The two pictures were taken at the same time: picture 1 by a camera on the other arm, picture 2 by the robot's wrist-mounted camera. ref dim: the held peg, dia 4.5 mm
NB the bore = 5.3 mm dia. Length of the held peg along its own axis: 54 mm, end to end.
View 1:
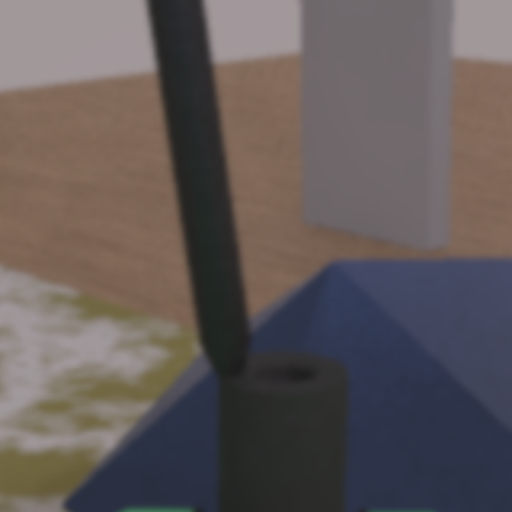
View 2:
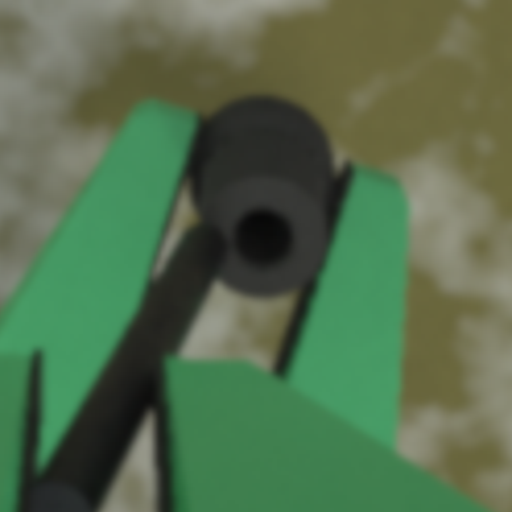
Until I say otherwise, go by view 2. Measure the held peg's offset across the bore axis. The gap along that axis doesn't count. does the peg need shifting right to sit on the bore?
yes
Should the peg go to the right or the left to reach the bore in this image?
The right
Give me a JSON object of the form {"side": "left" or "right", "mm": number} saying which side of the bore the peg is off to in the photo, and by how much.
{"side": "left", "mm": 4.7}
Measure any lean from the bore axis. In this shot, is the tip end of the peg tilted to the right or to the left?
It's tilted to the right.
